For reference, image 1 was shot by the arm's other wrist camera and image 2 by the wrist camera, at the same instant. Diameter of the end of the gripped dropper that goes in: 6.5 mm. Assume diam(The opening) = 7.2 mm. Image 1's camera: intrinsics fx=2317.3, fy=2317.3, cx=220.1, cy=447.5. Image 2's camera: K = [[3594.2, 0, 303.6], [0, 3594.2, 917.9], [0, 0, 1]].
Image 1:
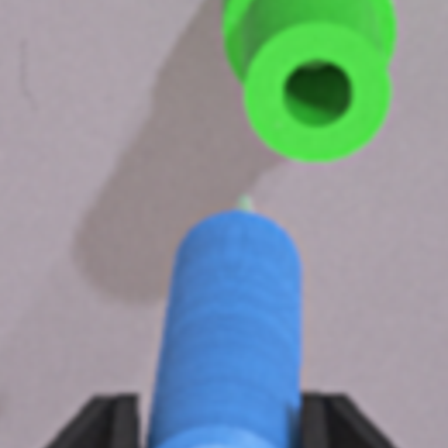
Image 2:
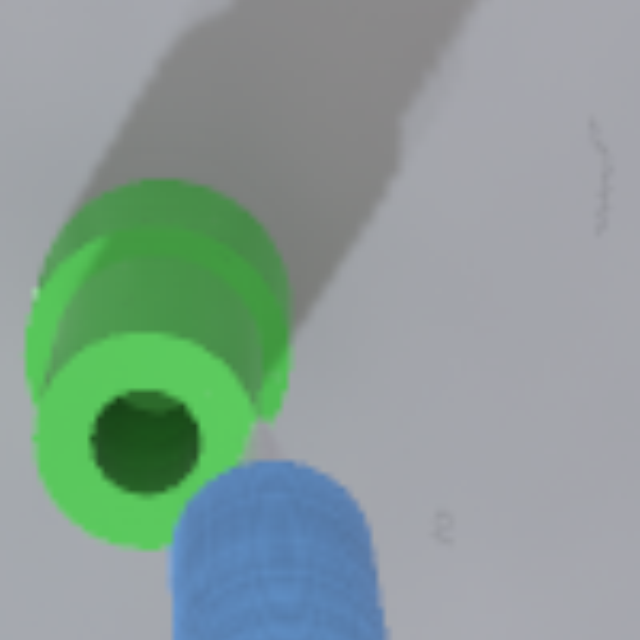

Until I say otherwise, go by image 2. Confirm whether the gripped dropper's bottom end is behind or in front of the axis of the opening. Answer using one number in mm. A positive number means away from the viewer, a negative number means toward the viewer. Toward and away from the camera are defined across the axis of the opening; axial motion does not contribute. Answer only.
-6.2
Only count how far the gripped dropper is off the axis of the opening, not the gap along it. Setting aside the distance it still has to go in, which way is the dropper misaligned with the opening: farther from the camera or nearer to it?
Nearer
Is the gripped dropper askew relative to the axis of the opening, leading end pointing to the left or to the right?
left
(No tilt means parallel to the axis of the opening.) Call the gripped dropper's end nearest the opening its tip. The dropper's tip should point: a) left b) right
b
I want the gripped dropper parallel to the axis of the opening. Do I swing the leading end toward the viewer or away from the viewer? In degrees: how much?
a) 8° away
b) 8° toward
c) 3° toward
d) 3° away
d
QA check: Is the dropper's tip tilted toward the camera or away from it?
The tip is tilted 3° toward the camera.
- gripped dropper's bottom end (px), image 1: (243, 201)
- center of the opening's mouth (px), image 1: (317, 93)
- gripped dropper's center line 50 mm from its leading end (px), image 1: (225, 408)
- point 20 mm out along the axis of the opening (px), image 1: (327, 164)
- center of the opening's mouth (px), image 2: (146, 442)
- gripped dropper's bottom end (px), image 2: (260, 429)
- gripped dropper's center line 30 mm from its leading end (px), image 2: (278, 629)
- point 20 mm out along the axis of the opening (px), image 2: (132, 542)
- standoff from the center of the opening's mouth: 15.2 mm
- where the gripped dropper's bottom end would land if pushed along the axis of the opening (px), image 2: (262, 360)
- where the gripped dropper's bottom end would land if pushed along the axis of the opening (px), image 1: (241, 145)
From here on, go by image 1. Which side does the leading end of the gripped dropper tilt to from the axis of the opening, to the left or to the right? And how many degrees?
right, 2°
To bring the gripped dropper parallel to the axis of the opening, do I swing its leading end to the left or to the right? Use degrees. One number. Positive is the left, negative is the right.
+2
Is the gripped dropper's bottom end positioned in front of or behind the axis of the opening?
behind
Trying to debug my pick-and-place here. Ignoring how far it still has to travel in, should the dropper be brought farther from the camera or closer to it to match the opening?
Closer
